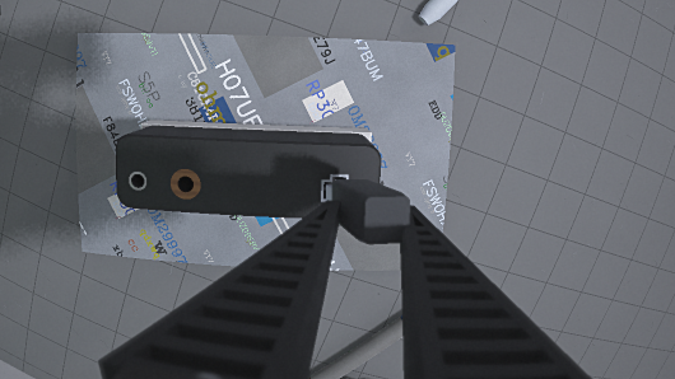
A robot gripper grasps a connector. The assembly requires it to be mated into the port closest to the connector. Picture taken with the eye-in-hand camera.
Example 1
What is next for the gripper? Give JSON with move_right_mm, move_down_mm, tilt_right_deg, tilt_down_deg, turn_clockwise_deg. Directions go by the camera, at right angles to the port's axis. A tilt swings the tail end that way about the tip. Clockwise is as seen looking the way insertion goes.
{"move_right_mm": -0.2, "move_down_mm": 1.0, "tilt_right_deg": -9, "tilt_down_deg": 6, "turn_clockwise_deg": 0}

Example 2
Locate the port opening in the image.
(338,190)

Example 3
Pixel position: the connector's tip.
(340,193)

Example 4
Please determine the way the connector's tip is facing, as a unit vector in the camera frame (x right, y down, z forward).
[-0.19, 0.04, 0.98]

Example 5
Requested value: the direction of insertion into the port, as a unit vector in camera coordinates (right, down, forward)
[-0.03, -0.06, 1.00]

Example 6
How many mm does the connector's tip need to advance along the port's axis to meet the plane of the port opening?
Hard to tell from nearly end-on: probably 5 to 26 mm. A look from the side would settle it.

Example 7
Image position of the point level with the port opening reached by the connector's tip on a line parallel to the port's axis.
(339,188)

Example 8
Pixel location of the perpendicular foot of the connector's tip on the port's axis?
(340,196)
